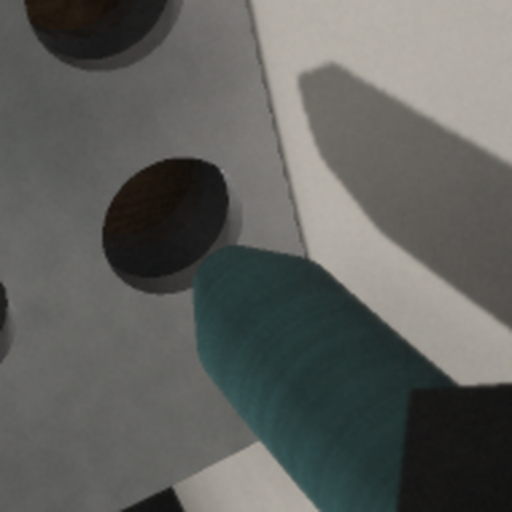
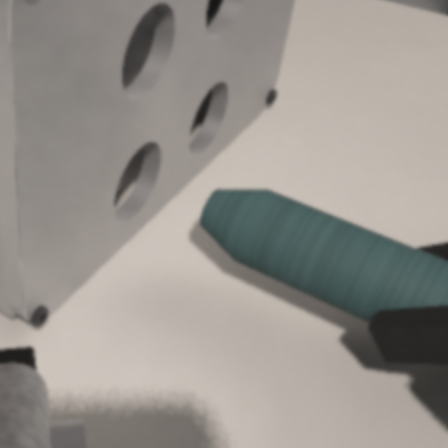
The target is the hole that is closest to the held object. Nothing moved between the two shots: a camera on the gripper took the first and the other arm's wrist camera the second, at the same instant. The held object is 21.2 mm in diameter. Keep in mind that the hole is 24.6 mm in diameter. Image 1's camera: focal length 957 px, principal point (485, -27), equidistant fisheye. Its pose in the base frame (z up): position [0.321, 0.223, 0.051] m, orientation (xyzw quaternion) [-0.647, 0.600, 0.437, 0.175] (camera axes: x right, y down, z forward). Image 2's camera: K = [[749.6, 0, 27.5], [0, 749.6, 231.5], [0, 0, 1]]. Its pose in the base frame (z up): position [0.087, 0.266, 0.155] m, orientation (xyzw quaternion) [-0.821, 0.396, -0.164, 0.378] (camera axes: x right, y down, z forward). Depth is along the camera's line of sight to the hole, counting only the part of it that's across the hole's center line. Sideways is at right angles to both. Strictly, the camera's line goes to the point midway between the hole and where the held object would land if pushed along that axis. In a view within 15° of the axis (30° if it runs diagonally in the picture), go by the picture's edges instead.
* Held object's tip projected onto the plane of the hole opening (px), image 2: (142, 178)
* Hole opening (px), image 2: (138, 182)
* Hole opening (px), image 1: (174, 227)
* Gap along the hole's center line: 22.0 mm
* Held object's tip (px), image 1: (229, 280)

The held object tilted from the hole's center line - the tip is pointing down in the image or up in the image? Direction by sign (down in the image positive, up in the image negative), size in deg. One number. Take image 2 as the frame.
0

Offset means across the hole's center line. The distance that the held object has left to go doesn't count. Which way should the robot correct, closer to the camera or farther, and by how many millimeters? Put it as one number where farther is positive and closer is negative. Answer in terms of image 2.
-2.0 mm

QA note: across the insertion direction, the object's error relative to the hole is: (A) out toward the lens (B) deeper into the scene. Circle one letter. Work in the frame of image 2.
B
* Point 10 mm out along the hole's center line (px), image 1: (198, 256)
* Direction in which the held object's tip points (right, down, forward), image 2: [-0.77, -0.40, 0.49]
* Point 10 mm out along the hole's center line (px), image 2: (168, 195)
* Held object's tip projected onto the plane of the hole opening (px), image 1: (171, 215)
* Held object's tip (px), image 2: (210, 207)

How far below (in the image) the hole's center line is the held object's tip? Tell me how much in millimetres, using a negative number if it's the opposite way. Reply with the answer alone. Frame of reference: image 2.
-1.4
